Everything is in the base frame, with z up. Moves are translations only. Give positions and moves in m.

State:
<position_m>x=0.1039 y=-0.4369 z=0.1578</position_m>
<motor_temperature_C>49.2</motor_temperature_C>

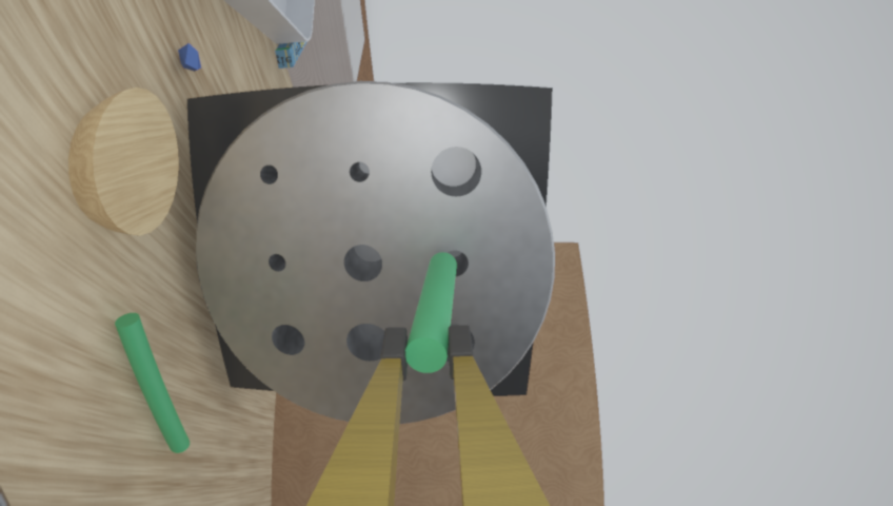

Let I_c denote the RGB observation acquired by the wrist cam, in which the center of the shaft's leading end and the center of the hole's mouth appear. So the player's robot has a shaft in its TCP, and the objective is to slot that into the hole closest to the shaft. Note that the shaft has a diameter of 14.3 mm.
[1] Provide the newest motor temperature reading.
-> 49.2 C
